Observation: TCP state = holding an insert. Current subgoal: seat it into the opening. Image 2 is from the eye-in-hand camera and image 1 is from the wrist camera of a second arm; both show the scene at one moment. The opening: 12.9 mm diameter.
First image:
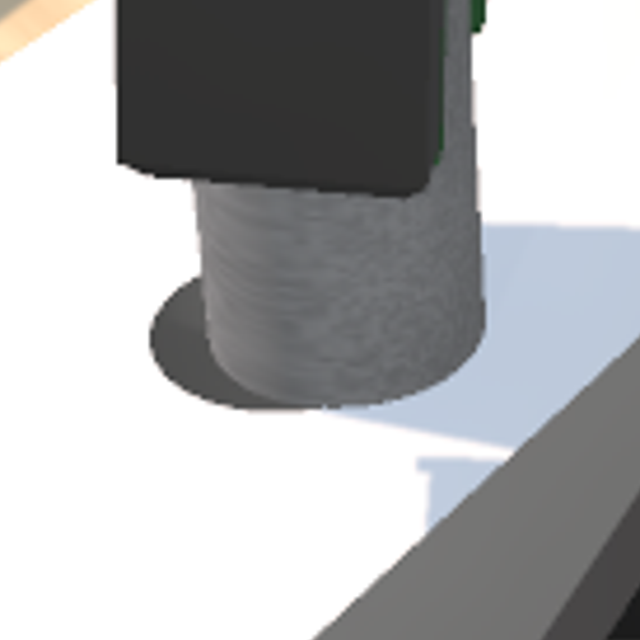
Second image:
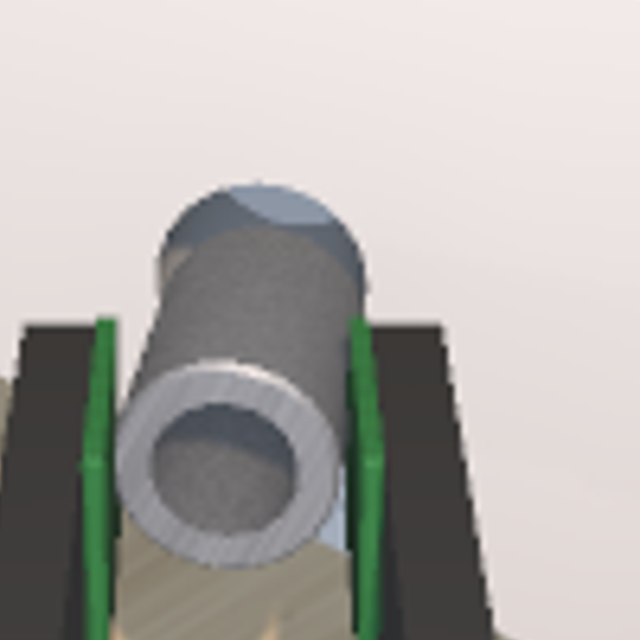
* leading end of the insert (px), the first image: (347, 326)
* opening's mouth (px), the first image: (291, 328)
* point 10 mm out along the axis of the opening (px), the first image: (273, 140)
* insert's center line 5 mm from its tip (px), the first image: (340, 233)
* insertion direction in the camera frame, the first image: [0.01, 0.81, 0.59]
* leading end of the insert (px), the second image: (262, 322)
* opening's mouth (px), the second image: (260, 282)
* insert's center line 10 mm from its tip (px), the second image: (243, 395)
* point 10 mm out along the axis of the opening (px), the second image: (241, 353)
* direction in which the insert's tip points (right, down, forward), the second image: [0.12, -0.38, 0.92]
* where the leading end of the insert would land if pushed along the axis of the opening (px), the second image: (262, 321)
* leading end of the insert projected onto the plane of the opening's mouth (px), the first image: (348, 329)
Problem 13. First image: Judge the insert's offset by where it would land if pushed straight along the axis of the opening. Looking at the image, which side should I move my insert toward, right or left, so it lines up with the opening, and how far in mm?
Left, 3 mm
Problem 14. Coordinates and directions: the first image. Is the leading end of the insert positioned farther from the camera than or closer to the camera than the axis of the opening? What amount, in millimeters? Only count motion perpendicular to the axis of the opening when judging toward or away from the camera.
0 mm
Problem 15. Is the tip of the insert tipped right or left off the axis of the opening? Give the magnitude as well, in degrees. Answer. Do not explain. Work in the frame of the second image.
0°
